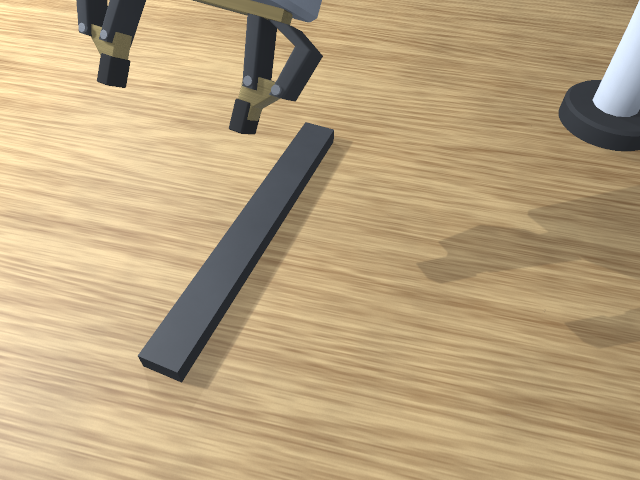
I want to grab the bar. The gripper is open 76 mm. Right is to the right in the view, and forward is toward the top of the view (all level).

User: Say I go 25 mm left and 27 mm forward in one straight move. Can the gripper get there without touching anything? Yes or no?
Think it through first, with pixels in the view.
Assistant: Path of the gripper's tip: (173, 107) to (138, 77)
Height above the table: 138 mm to 138 mm
Nothing is in the way.
Answer: Yes
